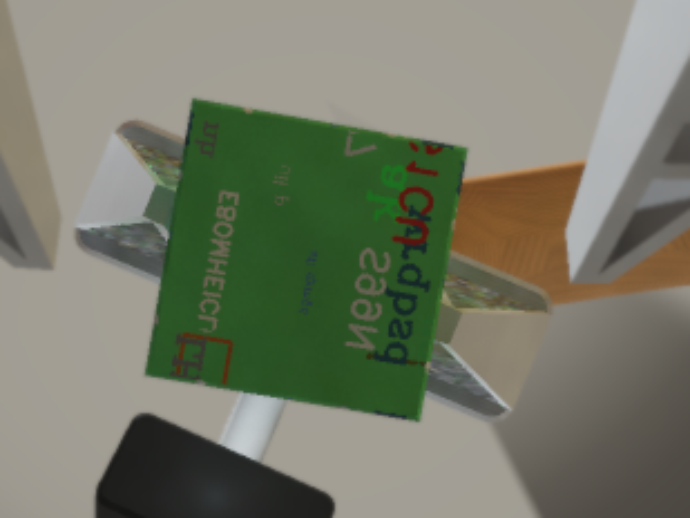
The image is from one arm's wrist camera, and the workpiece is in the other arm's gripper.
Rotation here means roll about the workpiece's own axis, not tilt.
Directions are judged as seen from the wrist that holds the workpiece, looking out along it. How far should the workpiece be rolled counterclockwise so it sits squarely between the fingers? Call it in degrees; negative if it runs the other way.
13
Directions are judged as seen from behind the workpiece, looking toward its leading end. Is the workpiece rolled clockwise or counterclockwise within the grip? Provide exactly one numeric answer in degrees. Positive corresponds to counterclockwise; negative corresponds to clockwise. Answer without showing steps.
-13
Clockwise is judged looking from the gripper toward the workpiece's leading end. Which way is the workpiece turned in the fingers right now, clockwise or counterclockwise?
Clockwise
